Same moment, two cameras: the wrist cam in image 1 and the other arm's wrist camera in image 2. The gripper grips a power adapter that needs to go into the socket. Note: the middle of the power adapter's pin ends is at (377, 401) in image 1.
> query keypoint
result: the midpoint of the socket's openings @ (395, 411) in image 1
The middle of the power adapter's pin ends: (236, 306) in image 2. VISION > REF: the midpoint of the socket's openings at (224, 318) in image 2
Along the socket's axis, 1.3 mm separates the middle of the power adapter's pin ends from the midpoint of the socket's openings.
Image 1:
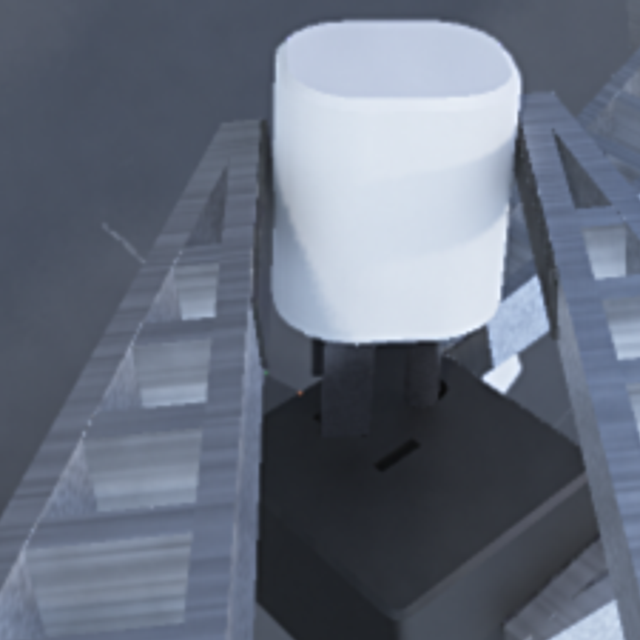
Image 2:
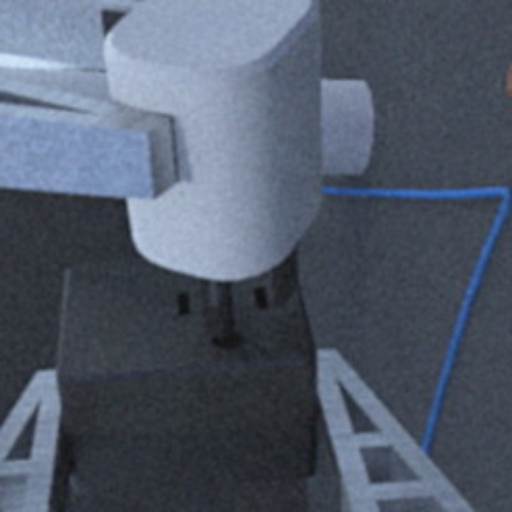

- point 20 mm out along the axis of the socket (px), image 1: (382, 290)
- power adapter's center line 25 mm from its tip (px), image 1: (387, 240)
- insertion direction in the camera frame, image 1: [0.07, 0.89, 0.45]
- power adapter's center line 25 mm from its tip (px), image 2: (226, 177)
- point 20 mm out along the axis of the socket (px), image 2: (219, 207)
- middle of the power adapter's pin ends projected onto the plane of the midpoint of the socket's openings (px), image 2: (237, 312)
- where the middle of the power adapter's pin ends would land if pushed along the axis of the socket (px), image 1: (378, 408)
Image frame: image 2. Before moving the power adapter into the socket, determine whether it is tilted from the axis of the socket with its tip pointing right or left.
right
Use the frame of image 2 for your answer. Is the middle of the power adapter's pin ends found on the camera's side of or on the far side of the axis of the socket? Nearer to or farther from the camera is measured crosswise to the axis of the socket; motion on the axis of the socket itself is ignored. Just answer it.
far side
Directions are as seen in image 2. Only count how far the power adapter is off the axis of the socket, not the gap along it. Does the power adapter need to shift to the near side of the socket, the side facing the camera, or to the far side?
near
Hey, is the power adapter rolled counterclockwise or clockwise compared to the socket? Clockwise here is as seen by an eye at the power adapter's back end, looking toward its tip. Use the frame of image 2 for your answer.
clockwise
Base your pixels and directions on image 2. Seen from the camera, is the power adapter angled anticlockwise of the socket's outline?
No
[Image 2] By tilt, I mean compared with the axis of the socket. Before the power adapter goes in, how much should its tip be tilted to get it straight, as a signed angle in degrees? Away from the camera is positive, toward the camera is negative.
-8.7°
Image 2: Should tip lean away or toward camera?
toward
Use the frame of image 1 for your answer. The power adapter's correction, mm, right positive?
2.3 mm
